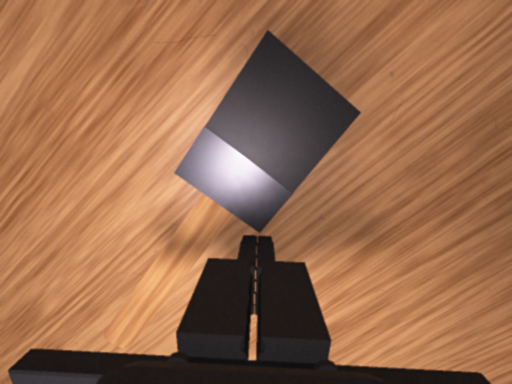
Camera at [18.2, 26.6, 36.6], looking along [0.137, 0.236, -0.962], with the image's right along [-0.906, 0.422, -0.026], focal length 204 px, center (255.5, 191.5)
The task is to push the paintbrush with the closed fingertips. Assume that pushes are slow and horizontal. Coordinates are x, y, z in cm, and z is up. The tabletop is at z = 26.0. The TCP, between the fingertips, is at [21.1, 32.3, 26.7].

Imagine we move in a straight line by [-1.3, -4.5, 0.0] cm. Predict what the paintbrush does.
It slides, and turns counterclockwise by about 20° (seen from above).

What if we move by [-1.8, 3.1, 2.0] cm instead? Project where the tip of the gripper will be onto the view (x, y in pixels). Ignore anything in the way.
[317, 317]

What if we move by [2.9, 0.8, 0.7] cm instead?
[215, 293]
